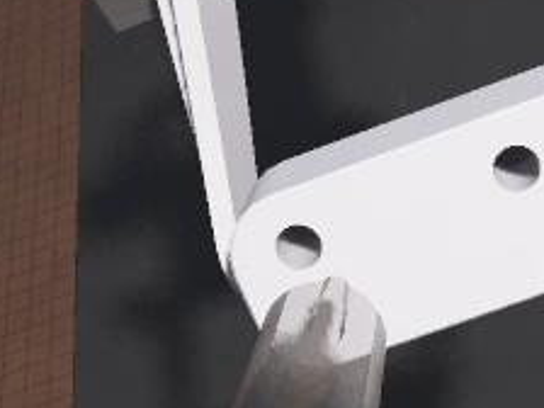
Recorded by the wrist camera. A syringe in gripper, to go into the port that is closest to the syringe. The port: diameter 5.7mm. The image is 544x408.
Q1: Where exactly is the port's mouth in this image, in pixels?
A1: [298, 247]

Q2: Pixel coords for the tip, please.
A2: [335, 288]

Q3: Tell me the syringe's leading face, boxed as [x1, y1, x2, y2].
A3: [322, 275, 349, 300]

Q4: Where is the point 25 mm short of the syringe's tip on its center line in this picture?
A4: [314, 381]

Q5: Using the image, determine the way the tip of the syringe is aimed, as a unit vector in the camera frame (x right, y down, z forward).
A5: [0.00, -0.37, 0.93]

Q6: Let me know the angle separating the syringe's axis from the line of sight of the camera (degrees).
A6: 21°

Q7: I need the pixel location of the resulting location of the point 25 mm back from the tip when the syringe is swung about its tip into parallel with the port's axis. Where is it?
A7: [317, 380]

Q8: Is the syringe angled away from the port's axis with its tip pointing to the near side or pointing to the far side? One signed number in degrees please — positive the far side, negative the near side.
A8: 0

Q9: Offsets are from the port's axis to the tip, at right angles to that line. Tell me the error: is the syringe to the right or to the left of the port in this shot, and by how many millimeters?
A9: To the right, 5 millimeters

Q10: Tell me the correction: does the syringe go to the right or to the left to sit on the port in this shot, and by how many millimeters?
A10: To the left, 5 millimeters
